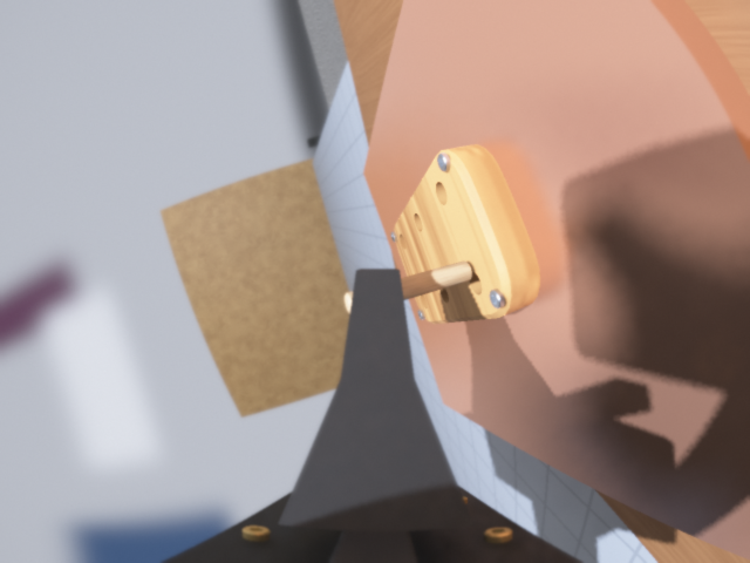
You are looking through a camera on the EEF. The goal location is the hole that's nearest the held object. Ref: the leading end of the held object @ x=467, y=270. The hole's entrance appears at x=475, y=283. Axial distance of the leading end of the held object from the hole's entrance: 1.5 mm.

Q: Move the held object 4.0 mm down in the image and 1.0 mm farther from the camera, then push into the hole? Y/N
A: No. Tilt the held object's tail end 2 deg down in the image and 7 deg farther from the camera, pivoting on its tip. Then make that move, and guide it straight in.

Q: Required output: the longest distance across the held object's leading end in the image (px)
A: 16 px

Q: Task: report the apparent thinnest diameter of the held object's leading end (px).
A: 8 px

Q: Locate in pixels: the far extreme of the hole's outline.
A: x=470, y=284

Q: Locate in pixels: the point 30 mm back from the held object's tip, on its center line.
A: x=363, y=300

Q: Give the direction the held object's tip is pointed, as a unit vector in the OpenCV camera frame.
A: [0.93, -0.25, 0.28]

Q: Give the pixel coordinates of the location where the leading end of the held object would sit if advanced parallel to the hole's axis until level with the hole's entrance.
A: x=472, y=268
